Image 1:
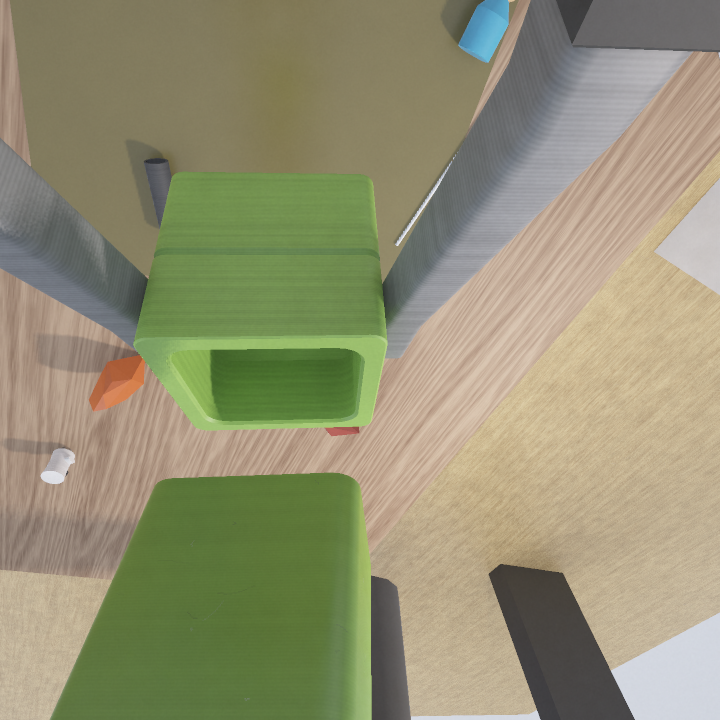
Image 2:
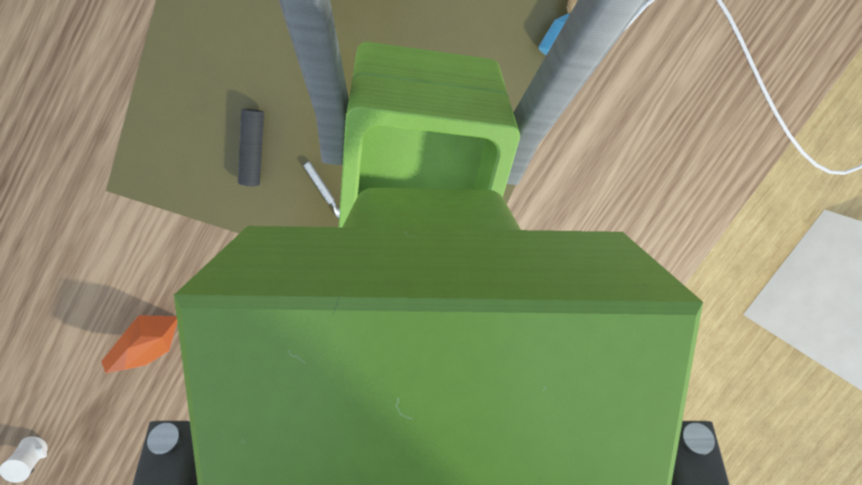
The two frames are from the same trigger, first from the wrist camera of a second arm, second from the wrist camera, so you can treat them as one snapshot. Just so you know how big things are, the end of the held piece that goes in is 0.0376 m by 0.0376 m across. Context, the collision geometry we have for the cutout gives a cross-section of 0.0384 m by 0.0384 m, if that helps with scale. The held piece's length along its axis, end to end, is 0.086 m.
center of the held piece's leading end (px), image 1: (272, 534)
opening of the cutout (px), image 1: (275, 392)
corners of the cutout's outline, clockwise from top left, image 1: (162, 352), (362, 349), (354, 420), (210, 424)
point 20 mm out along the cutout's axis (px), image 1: (271, 479)
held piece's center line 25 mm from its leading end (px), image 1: (244, 683)
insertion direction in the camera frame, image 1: [-0.05, -0.87, 0.48]
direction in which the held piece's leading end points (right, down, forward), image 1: [0.02, -0.62, 0.78]
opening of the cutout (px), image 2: (423, 190)
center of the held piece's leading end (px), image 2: (429, 260)
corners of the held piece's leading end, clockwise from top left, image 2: (354, 187), (507, 189), (498, 328), (357, 326)
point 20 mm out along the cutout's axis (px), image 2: (425, 233)
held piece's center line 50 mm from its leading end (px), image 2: (431, 357)
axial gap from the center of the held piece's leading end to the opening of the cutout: 31.0 mm
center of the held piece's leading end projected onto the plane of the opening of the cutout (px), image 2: (426, 190)
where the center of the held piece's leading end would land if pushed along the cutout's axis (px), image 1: (278, 392)
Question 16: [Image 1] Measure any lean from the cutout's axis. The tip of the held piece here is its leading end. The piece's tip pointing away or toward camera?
away
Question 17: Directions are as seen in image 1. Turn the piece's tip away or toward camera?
toward
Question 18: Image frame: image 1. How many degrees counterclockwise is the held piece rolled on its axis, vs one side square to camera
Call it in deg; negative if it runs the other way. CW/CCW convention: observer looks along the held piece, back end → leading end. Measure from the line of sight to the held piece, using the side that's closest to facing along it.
17
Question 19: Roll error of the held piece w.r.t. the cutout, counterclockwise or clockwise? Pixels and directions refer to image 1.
counterclockwise
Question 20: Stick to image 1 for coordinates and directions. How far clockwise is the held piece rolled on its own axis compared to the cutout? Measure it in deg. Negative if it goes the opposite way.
-7
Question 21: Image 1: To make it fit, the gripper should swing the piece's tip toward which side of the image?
Left
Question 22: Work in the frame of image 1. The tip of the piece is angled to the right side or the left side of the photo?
It is angled to the right side.
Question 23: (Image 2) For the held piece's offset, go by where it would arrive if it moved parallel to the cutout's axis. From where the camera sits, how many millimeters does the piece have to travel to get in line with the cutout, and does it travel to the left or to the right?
0.7 mm, to the left
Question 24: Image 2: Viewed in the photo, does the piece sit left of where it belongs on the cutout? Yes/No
No
